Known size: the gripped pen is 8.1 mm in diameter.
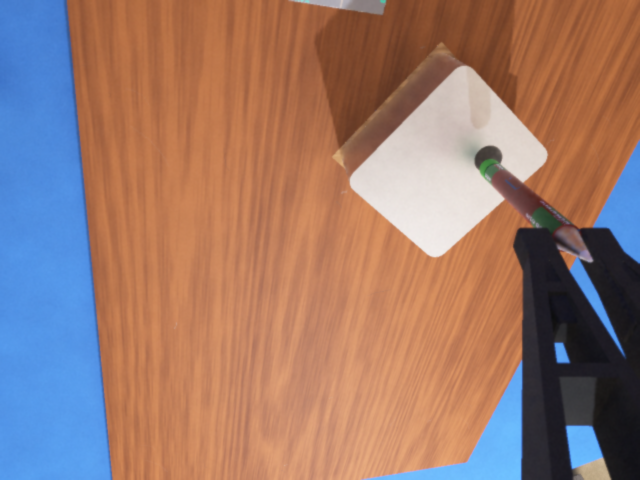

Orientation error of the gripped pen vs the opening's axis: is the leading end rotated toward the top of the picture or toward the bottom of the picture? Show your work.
Leading end at x=488, y=168
50 mm back along its center line: x=531, y=207
If it were straight, that would be at x=543, y=221
The difference has a component of 14.4 px toward the top of the picture
At about 2.92 px/mm, that's 14.4 / 2.92 = 4.9 mm
Its back end leans asin(4.9 / 50) = 6° that way, so its leading end points toward the bottom of the picture
=> Down
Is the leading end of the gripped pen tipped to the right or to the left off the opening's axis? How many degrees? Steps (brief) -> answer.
Leading end at x=488, y=168
50 mm back along its center line: x=531, y=207
If it were straight, that would be at x=543, y=221
The difference has a component of 13.4 px to the left
At about 3.06 px/mm, that's 13.4 / 3.06 = 4.4 mm
Its back end leans asin(4.4 / 50) = 5° that way, so its leading end points to the right
=> Right, 5°
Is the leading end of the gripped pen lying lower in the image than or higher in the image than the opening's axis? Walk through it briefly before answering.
Leading end at x=488, y=168, opening at x=488, y=159
Gap along the axis ≈ 6.7 mm
Pushed straight in, it lands at x=483, y=162
Its miss has a component of 3.5 px toward the bottom of the picture
Scale that way ≈ 2.35 px/mm
Offset = 3.5 / 2.35 = 1.5 mm
=> Lower
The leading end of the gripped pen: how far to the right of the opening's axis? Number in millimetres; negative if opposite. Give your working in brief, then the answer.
Leading end at x=488, y=168, opening at x=488, y=159
Gap along the axis ≈ 6.7 mm
Pushed straight in, it lands at x=483, y=162
Its miss has a component of 4.6 px to the left
Scale that way ≈ 2.38 px/mm
Offset = 4.6 / 2.38 = 1.9 mm
=> -1.9
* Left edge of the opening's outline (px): x=474, y=159
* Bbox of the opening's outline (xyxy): [474, 145, 502, 172]
